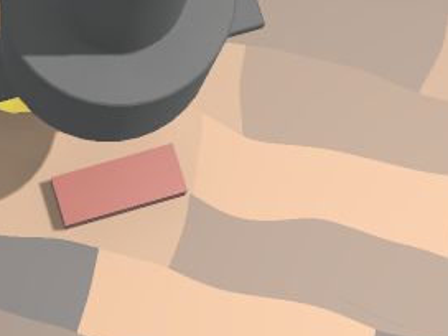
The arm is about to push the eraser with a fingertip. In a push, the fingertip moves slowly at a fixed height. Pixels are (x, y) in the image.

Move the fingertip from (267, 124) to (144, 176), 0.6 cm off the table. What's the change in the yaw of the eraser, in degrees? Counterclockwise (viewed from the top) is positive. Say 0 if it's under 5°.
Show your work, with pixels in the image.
In the image, it goes mostly left.
The center of mass is at (118, 186).
The push's line passes through the center of mass.
Pushing left, through the center of mass, slides it with almost no turn.
Answer: 0
